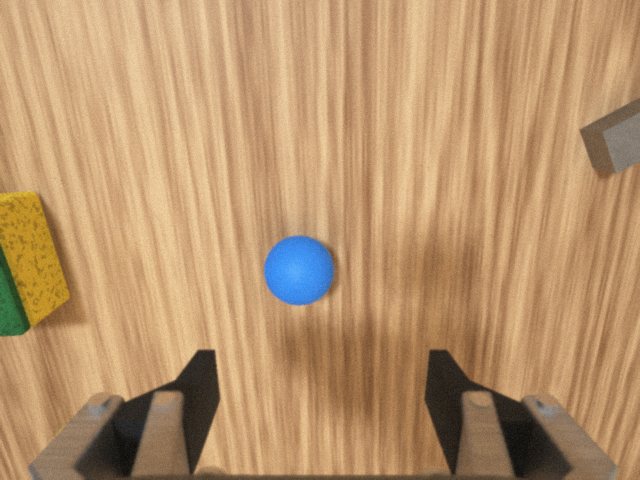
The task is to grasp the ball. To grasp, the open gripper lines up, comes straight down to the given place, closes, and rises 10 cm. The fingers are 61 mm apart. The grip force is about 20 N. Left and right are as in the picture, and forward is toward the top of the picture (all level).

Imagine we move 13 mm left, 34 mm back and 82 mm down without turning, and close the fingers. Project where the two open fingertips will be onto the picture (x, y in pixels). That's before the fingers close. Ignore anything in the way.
[236, 326] and [355, 326]

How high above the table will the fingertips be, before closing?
22 mm

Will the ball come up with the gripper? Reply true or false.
false
